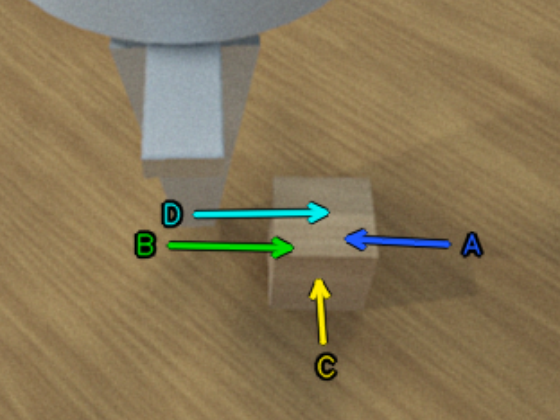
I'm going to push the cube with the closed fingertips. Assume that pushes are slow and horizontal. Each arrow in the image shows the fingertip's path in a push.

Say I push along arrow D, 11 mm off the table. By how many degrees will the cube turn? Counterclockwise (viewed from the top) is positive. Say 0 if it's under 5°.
-43
